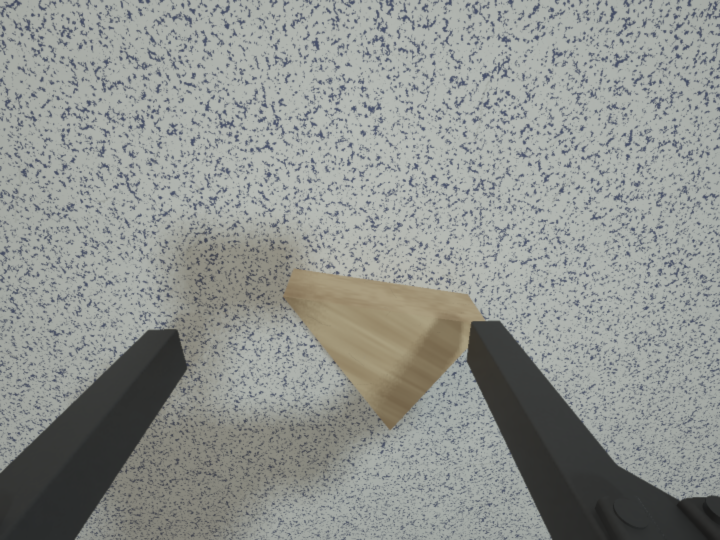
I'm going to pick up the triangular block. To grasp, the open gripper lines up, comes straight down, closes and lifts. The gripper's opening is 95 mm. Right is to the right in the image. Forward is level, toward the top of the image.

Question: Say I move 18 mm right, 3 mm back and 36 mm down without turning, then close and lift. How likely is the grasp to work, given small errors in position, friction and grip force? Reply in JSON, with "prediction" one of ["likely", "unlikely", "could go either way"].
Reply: {"prediction": "likely"}

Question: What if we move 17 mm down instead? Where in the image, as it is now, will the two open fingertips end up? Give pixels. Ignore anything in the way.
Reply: (202, 323) and (455, 316)

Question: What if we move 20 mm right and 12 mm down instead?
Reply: (251, 329) and (511, 322)

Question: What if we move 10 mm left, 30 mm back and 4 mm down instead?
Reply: (176, 410) and (428, 403)

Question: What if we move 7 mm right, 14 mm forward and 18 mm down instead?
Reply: (217, 288) and (477, 281)

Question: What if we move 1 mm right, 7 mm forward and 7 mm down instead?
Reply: (190, 321) and (467, 314)

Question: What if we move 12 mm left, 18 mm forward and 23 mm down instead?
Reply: (168, 274) and (425, 267)

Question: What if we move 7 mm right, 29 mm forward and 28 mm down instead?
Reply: (218, 241) and (472, 235)
